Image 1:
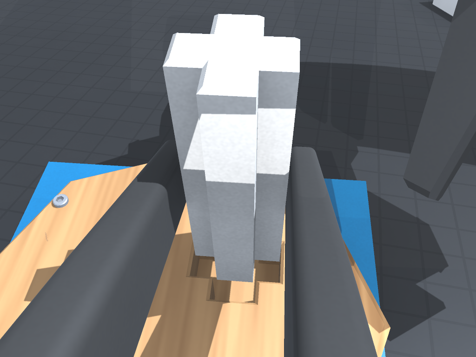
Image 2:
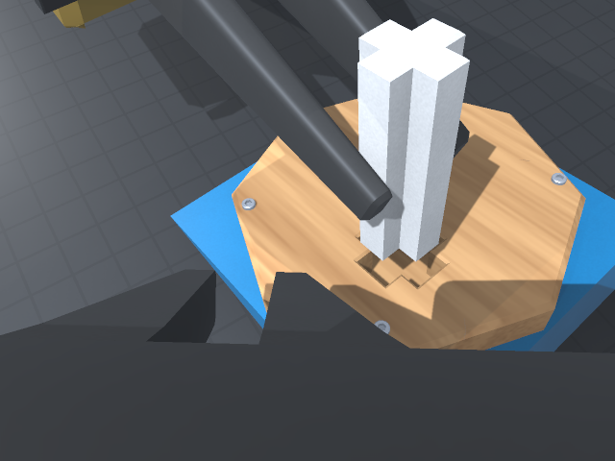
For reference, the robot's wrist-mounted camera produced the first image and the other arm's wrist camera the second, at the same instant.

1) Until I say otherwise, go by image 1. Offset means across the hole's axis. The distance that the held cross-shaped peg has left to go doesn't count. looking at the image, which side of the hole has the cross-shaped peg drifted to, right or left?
right
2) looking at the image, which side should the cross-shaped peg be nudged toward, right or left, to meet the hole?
left
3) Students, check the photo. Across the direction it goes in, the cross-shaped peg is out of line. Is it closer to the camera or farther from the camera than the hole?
Closer
